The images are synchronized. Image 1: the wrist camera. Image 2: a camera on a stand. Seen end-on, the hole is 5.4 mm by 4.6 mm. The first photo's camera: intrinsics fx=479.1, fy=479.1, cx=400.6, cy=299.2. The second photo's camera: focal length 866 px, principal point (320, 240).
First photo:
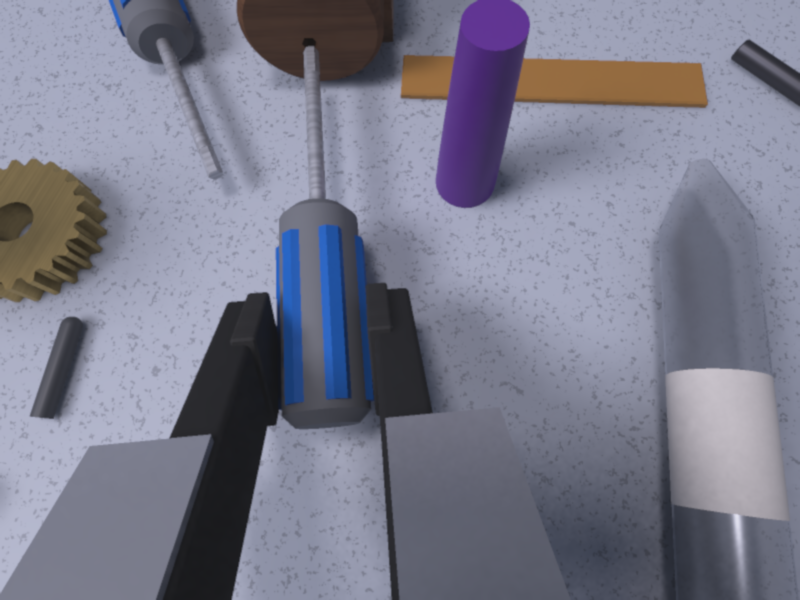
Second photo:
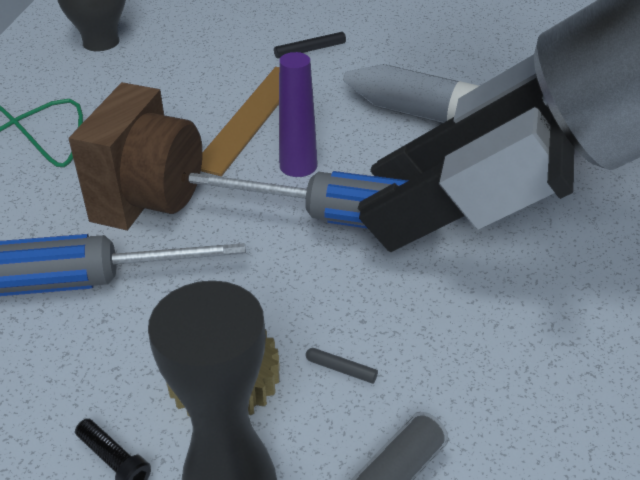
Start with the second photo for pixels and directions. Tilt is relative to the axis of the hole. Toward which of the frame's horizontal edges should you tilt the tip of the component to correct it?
Toward the top edge
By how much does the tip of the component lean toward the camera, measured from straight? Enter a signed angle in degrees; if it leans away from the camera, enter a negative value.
4°
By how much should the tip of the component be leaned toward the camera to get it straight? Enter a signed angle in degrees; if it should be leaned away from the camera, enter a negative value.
-4°
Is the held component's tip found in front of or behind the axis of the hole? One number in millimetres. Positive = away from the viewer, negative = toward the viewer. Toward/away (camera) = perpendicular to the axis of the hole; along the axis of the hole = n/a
0
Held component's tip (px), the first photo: (311, 51)
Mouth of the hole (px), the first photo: (309, 43)
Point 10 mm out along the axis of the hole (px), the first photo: (308, 68)
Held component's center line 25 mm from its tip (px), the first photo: (313, 115)
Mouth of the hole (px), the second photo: (183, 177)
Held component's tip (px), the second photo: (190, 177)
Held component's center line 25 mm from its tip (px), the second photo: (240, 184)
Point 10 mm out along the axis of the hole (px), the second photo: (202, 181)
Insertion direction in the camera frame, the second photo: [-0.95, -0.21, 0.25]
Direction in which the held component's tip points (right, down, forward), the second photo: [-0.97, -0.14, 0.18]
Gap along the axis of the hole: 3 mm
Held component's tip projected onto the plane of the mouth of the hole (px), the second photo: (184, 176)
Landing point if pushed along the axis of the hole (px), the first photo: (311, 43)
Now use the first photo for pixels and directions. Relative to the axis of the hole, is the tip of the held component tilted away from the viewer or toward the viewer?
Away
